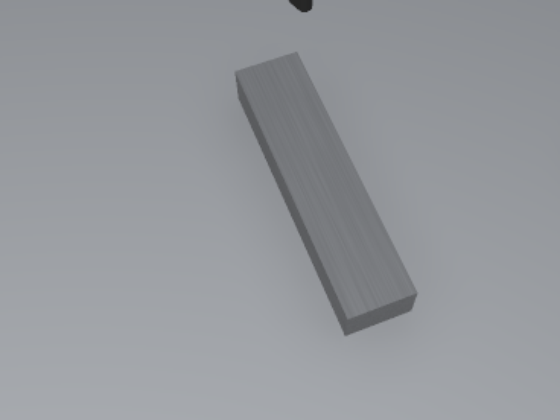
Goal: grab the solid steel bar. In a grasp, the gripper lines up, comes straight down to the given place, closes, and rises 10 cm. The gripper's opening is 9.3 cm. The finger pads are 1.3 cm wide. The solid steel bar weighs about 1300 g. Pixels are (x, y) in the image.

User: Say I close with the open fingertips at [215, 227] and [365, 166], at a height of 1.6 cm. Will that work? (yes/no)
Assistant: yes
